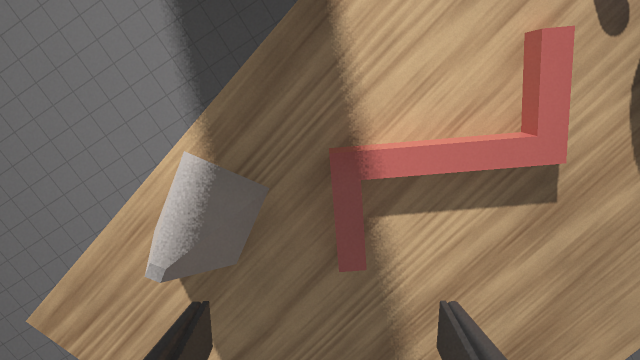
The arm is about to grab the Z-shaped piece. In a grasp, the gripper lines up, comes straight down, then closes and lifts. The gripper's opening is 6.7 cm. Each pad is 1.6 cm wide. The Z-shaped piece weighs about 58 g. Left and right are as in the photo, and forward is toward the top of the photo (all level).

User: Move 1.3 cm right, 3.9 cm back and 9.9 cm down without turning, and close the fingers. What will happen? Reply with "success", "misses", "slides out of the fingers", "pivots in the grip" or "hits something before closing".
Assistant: misses
